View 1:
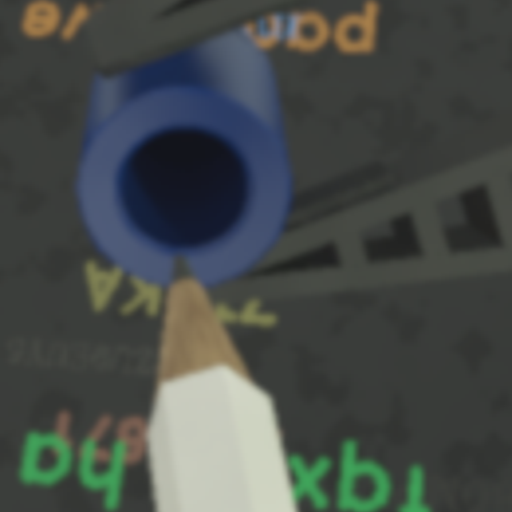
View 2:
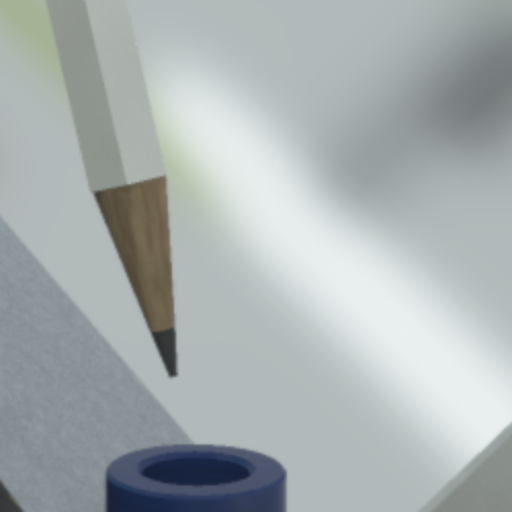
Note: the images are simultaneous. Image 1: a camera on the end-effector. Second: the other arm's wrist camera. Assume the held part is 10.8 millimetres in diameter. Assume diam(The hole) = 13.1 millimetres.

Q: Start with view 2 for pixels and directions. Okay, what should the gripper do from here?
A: Swing the held part's rear end 13 degrees to the right and 3 degrees further from the camera, pivoting on its leading end. Move the held part 3 mm to the right and 1 mm nearer to the camera. Then guide it straight in.
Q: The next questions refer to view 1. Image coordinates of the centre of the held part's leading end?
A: [179, 257]
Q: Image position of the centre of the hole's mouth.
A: [184, 191]
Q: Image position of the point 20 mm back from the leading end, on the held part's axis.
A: [202, 385]
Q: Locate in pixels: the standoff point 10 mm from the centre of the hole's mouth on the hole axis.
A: [184, 226]
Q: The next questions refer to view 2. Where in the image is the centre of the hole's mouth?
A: [195, 467]
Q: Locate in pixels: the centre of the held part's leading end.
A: [173, 376]
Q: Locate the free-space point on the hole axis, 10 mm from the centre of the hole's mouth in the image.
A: [195, 384]
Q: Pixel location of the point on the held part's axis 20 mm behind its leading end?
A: [136, 216]
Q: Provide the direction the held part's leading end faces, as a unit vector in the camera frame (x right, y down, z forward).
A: [0.22, 0.97, 0.02]
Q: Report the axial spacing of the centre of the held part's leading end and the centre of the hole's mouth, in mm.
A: 11
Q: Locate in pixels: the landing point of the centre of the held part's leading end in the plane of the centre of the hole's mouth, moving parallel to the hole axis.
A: [173, 464]
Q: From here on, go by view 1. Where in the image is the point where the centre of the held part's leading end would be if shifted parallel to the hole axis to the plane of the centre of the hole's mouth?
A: [179, 218]
